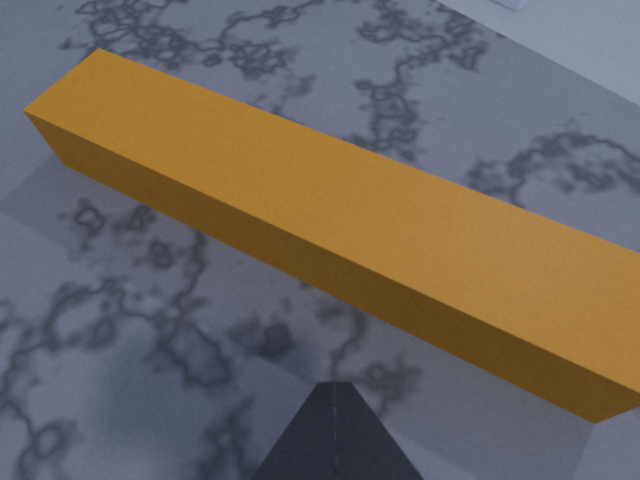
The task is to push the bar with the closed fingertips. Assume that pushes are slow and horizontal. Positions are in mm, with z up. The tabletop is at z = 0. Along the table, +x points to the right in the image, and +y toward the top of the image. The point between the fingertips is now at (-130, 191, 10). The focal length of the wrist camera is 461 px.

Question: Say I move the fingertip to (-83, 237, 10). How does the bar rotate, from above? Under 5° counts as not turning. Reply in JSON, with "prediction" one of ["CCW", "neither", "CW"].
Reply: {"prediction": "CCW"}
